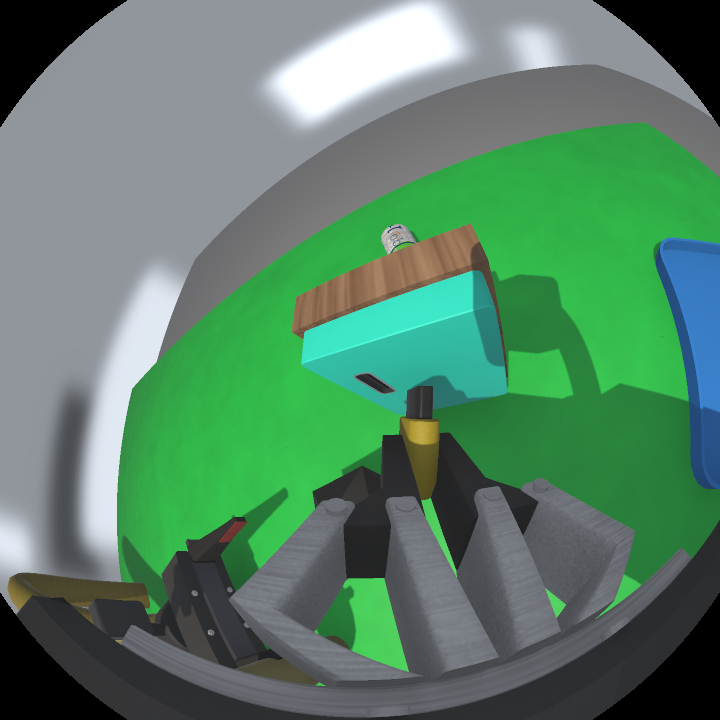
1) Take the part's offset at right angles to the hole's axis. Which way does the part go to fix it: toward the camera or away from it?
Away from the camera, 6.7 mm.
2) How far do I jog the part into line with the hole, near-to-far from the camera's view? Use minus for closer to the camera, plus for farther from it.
+6.7 mm
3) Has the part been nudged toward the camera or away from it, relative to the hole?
Toward it
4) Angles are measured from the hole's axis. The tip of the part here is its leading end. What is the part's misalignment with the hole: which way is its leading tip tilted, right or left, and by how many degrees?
Right, 6 degrees
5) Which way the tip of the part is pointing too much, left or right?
It points too much to the right.
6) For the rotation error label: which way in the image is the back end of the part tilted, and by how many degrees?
Left, 6°
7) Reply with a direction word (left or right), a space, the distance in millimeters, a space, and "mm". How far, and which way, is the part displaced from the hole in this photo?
right 16.0 mm
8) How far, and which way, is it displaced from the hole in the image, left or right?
16.0 mm right
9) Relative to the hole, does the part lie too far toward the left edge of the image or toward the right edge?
It lies too far toward the right edge.
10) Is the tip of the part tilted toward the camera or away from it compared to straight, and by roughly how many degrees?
Toward the camera, 15°
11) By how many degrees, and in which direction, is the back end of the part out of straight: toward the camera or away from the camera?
15°, away from the camera
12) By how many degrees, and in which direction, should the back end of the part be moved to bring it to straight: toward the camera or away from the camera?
15°, toward the camera
